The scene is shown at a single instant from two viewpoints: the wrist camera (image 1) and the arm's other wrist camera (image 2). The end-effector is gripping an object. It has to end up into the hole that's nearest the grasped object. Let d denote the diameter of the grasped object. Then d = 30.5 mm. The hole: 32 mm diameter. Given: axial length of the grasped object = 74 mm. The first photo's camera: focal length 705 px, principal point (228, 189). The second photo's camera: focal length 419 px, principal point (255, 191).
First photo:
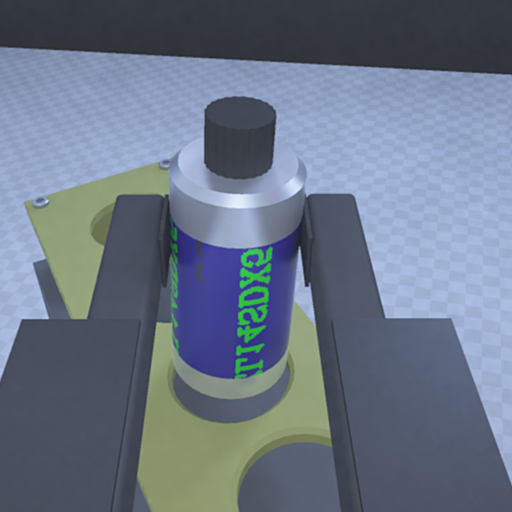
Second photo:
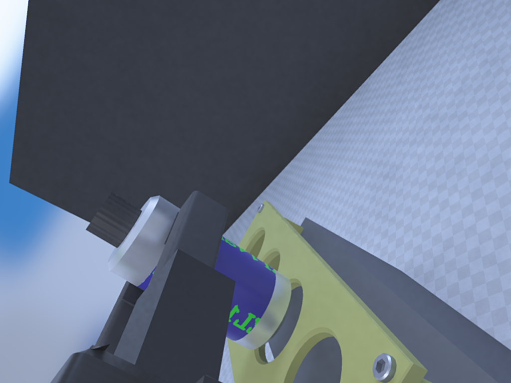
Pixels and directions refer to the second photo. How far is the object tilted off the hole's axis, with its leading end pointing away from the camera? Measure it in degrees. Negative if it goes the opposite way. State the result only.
4

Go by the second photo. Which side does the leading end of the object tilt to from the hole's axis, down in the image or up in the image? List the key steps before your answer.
Leading end at (269, 313)
50 mm back along its center line: (159, 246)
If it were straight, that would be at (152, 256)
The difference has a component of 11.1 px up in the image
At about 2.88 px/mm, that's 11.1 / 2.88 = 3.9 mm
Its tail end leans asin(3.9 / 50) = 4° that way, so its leading end points down in the image
=> down
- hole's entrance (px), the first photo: (230, 370)
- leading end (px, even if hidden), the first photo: (229, 358)
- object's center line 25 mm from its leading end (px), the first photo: (232, 288)
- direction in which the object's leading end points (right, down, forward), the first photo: [-0.03, 0.83, 0.55]
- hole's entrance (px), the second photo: (277, 319)
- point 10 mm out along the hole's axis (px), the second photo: (255, 308)
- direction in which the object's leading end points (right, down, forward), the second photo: [0.79, 0.55, 0.26]
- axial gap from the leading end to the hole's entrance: 3.5 mm
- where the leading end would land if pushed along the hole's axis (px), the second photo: (277, 317)
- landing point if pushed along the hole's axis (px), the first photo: (230, 367)
